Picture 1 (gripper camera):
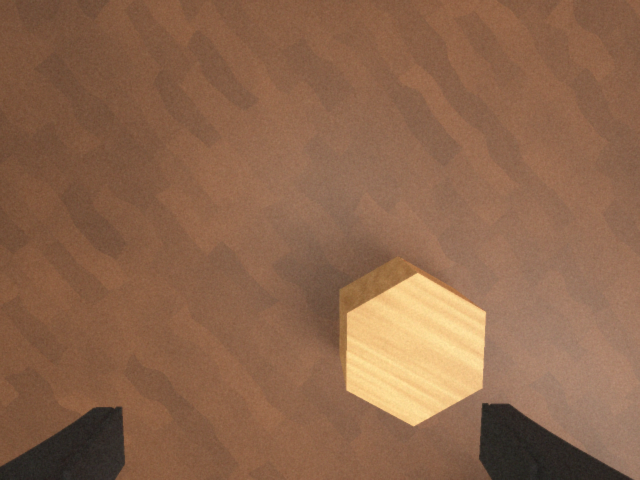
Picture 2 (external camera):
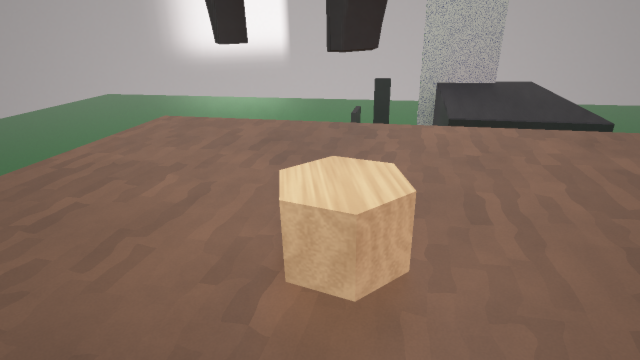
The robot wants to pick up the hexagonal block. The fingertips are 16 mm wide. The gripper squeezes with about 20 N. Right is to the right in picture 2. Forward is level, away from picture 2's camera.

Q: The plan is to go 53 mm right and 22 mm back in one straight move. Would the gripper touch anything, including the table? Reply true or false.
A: false
